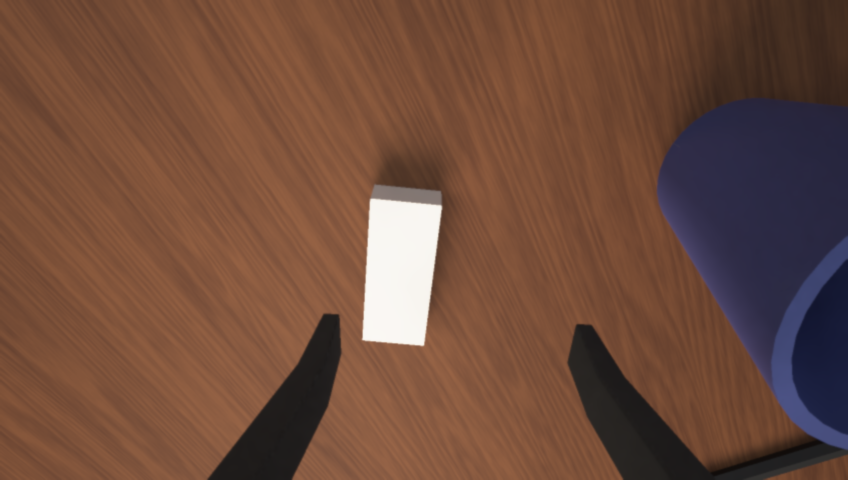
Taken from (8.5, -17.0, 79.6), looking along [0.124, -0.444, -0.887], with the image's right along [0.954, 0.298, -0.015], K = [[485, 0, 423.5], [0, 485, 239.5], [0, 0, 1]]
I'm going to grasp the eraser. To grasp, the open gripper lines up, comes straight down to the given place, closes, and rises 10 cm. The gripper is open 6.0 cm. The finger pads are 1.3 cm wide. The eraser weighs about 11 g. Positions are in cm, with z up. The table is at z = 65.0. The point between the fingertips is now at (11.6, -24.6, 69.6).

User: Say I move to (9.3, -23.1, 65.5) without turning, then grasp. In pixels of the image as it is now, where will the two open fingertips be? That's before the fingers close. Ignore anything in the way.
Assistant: (303, 200) and (493, 208)

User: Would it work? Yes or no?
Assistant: Yes
